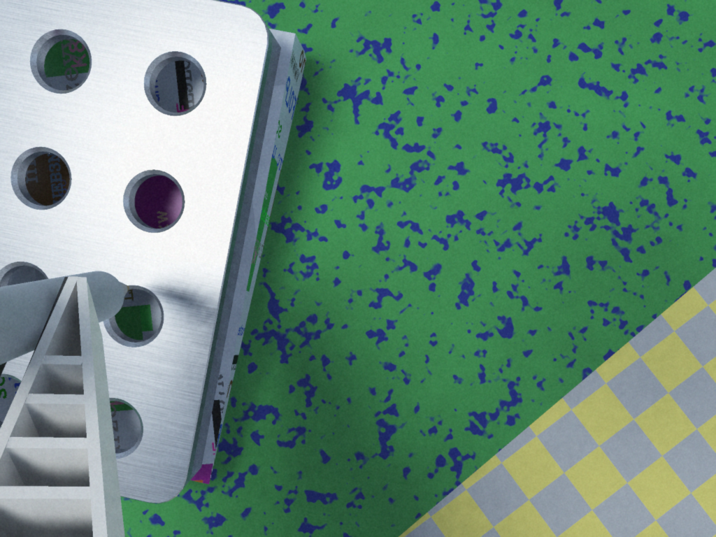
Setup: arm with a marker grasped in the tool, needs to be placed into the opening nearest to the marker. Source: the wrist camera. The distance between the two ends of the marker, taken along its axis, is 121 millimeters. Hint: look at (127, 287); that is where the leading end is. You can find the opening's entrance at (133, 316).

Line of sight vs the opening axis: 23°
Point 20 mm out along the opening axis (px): (101, 325)
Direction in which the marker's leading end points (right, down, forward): [-0.08, -0.05, 1.00]
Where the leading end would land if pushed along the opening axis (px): (138, 285)
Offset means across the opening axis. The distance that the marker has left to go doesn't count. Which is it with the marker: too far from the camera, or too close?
Too close to the camera, 4 mm.
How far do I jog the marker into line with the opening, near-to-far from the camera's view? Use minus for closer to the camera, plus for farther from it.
+4 mm
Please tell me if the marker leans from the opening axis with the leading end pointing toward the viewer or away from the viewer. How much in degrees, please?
Away, 8°
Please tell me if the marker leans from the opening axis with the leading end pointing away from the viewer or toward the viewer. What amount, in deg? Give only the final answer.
Away, 8°
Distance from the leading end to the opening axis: 9 mm
